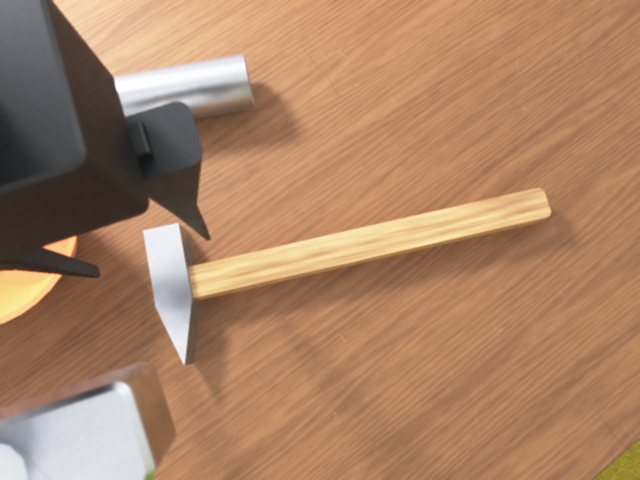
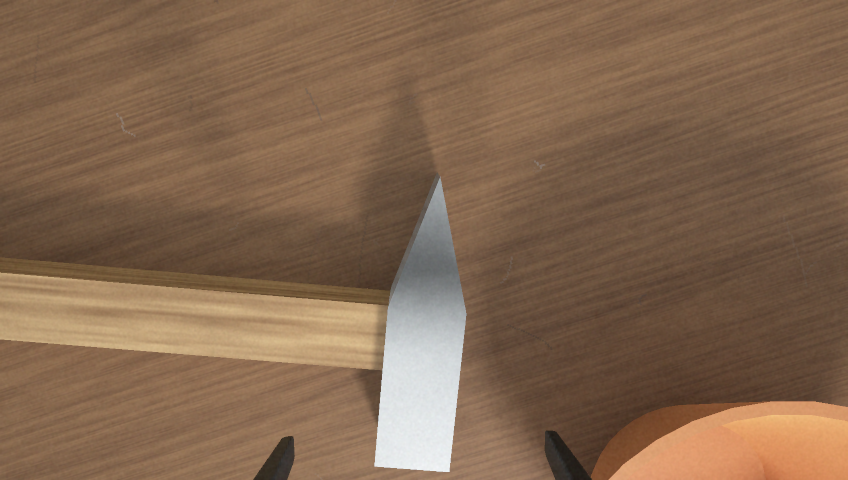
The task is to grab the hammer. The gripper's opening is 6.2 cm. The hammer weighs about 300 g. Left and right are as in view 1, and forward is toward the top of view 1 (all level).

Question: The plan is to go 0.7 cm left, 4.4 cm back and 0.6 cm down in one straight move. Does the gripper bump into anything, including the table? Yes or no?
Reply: No
